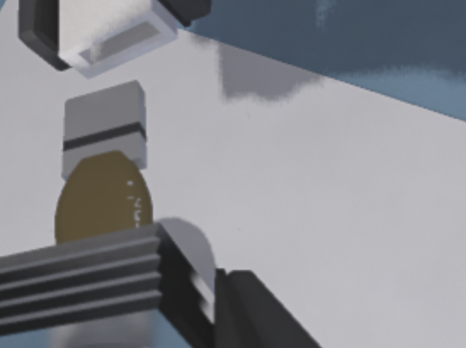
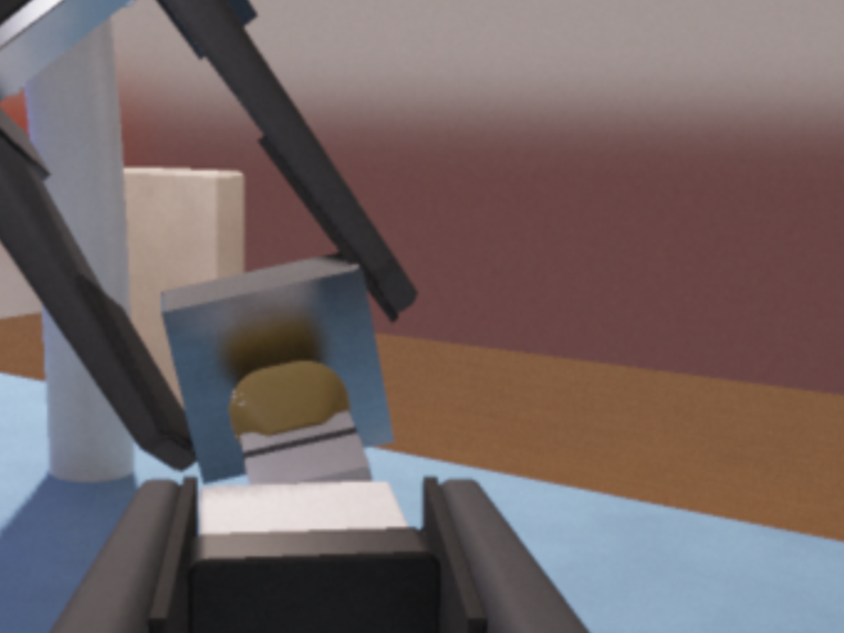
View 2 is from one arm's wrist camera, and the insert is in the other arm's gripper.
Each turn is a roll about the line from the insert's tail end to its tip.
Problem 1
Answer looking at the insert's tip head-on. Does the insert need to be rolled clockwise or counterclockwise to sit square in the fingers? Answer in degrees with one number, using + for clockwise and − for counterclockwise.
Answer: -25

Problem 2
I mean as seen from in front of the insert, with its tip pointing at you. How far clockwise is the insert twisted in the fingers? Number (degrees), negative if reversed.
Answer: 25
